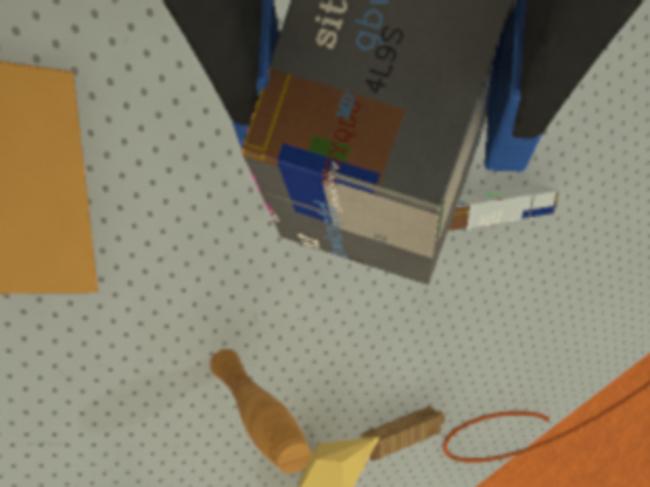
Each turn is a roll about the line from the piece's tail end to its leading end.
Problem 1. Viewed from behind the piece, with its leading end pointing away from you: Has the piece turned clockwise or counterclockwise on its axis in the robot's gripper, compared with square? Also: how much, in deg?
clockwise, 16 degrees
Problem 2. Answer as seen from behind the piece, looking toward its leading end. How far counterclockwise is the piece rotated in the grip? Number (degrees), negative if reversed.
-16
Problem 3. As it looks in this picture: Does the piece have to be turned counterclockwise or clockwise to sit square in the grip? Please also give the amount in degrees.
counterclockwise, 16 degrees
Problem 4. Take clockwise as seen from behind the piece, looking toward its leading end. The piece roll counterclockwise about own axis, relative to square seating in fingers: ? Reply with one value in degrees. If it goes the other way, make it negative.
-16
